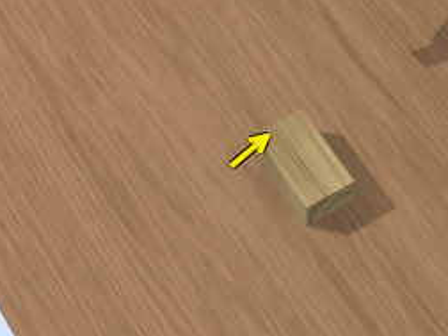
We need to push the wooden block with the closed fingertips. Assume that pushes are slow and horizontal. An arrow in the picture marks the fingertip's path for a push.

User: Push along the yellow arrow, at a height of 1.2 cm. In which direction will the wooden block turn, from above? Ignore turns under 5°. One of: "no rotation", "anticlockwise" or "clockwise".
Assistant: clockwise
